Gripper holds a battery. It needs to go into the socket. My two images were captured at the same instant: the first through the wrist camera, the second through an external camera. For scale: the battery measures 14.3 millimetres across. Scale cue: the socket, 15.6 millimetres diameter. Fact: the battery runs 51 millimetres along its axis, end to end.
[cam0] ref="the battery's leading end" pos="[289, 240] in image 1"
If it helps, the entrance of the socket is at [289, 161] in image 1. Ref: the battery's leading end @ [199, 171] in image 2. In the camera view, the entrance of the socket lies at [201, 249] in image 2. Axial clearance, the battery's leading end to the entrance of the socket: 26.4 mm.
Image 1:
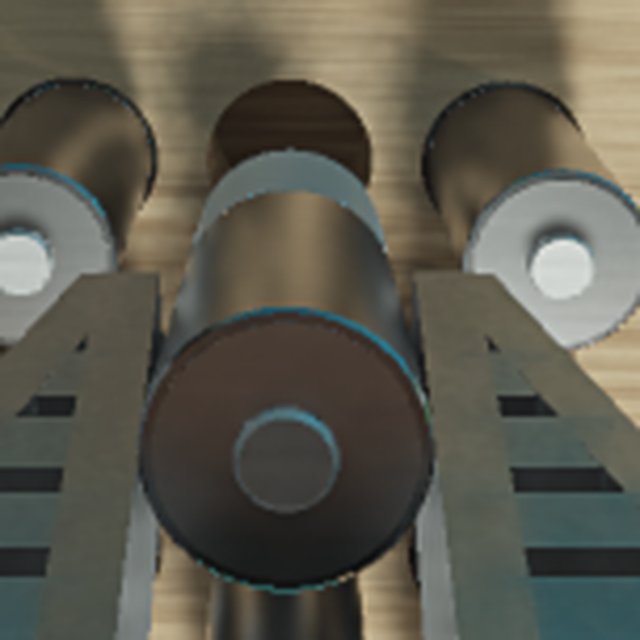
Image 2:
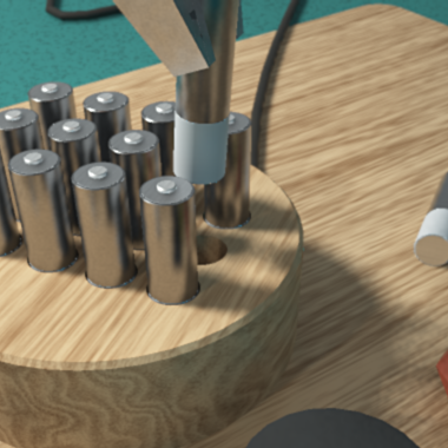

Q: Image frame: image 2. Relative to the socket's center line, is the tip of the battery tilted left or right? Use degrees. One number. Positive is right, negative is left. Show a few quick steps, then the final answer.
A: Tip at [199, 171]
30 mm back along its center line: [204, 66]
If it were straight, that would be at [196, 64]
The difference has a component of 8.9 px right
At about 3.99 px/mm, that's 8.9 / 3.99 = 2.2 mm
Its back end leans asin(2.2 / 30) = 4° that way, so its tip points left
Answer: -4
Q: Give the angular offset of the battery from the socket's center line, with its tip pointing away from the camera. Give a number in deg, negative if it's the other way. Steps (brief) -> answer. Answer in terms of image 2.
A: Tip at [199, 171]
30 mm back along its center line: [204, 66]
If it were straight, that would be at [196, 64]
The difference has a component of 1.3 px closer to the camera
At about 1.62 px/mm, that's 1.3 / 1.62 = 0.8 mm
Its back end leans asin(0.8 / 30) = 2° that way, so its tip points farther from the camera
Answer: 2
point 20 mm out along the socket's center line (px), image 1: [290, 218]
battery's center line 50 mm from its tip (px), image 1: [285, 454]
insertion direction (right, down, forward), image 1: [0.00, -0.26, 0.97]
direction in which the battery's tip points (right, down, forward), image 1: [0.01, -0.19, 0.98]
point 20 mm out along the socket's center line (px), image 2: [199, 191]
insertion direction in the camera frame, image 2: [0.03, 0.73, 0.68]
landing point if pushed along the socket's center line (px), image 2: [201, 249]
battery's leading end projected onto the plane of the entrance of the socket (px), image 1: [289, 161]
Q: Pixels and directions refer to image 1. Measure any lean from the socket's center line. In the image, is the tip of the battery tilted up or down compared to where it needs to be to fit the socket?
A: down
